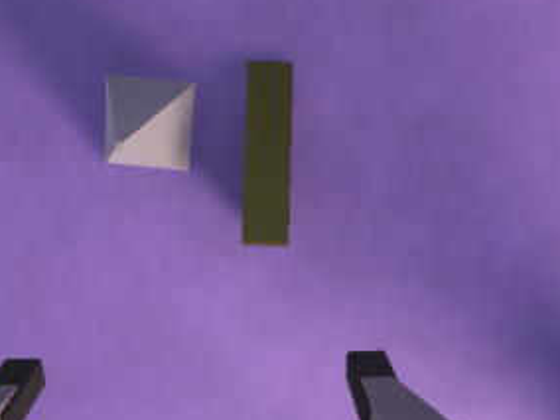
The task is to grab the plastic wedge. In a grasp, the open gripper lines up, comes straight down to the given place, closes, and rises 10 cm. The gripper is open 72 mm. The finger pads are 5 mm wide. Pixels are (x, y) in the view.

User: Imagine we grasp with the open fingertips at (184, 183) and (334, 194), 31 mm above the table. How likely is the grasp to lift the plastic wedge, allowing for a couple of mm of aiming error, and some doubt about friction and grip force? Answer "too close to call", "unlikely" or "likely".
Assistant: too close to call
